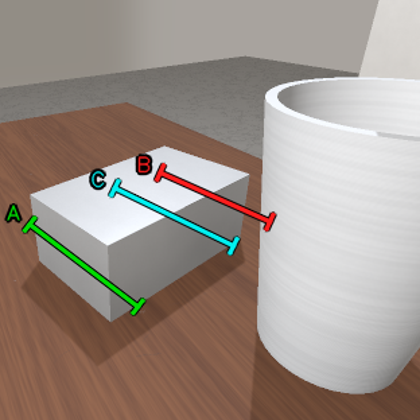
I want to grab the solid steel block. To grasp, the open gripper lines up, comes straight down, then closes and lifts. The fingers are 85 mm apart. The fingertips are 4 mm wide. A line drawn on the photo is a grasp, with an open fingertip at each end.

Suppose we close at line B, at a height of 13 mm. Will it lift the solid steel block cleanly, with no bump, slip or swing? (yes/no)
no
